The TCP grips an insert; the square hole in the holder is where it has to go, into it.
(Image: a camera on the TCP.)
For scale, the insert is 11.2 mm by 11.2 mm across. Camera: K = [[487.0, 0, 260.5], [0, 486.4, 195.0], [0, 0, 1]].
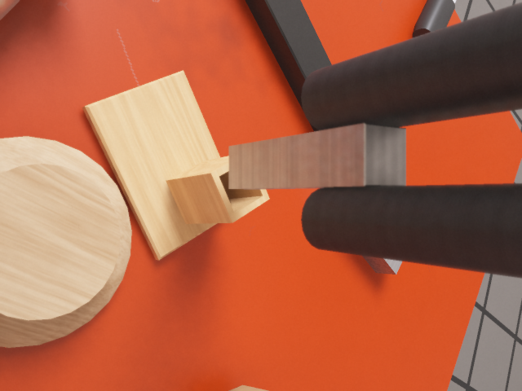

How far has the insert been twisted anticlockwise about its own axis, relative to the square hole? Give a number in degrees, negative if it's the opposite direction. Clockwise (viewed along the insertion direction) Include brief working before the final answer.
Across its tip, its midline runs from (246, 147) to (246, 189)
Matched to the square hole, that would run from (238, 149) to (254, 187)
So it's rolled about 26° clockwise
Answer: -26
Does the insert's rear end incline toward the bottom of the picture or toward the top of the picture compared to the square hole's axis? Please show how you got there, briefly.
Tip at (246, 168)
30 mm back along its center line: (319, 161)
If it were straight, that would be at (328, 154)
The difference has a component of 5.9 px toward the bottom of the picture
At about 4.58 px/mm, that's 5.9 / 4.58 = 1.3 mm
Its rear end leans asin(1.3 / 30) = 2° that way, so its tip points toward the top of the picture
Answer: down
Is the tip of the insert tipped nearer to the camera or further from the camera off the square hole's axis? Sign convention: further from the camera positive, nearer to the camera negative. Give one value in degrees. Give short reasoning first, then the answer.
If it were straight, the insert would be seen about 38° from end-on
It's seen about 32° from end-on
Its rear end leans 38 - 32 = 6° nearer to the camera, so its tip points further from the camera
Answer: 6
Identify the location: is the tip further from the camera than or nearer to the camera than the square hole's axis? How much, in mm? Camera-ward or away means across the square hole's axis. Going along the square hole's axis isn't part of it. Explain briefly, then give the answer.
Tip at (246, 168), square hole at (241, 186)
Gap along the axis ≈ 10.7 mm
Pushed straight in, it lands at (223, 172)
Its miss has a component of 15.7 px nearer to the camera
Scale that way ≈ 2.81 px/mm
Offset = 15.7 / 2.81 = 5.6 mm
Answer: nearer, 5.6 mm
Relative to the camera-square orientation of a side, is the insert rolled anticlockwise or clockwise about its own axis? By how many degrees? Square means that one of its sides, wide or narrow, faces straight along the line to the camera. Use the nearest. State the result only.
clockwise, 6 degrees
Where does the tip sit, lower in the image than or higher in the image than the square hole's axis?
higher
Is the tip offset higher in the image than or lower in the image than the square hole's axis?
higher
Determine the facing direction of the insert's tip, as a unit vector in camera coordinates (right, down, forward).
[-0.55, 0.00, 0.83]
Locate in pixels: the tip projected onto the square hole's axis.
(264, 183)
